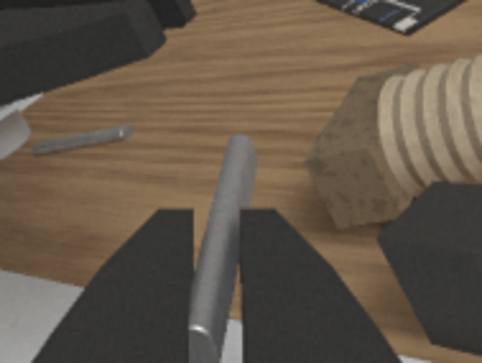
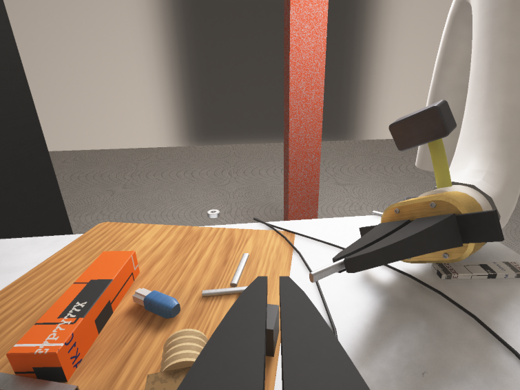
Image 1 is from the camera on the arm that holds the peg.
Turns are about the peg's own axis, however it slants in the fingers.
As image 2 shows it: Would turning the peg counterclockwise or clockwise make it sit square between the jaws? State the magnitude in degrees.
Counterclockwise, 19°

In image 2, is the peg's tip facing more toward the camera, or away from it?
Toward
